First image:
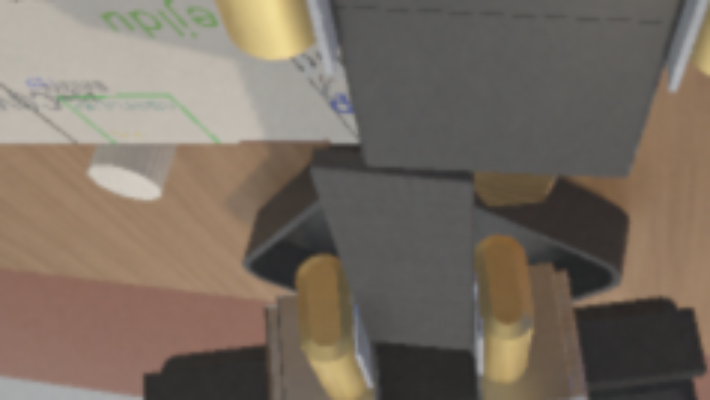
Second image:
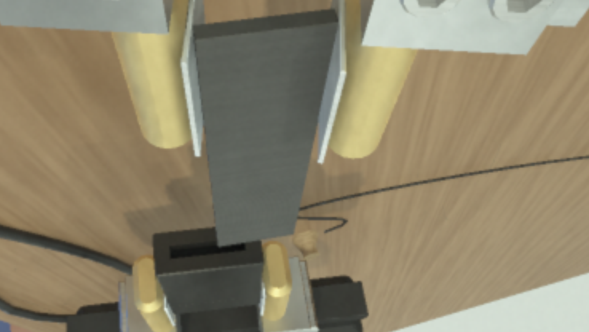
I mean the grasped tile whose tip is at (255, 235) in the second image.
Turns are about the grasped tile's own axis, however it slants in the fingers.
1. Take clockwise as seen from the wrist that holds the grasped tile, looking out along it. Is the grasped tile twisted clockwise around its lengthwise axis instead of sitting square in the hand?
no
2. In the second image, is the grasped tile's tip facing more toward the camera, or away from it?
away
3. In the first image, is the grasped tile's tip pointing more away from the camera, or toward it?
toward
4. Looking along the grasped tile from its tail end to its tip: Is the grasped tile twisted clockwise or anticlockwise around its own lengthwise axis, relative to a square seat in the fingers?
anticlockwise
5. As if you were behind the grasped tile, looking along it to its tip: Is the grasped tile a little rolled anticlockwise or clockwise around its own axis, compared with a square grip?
anticlockwise
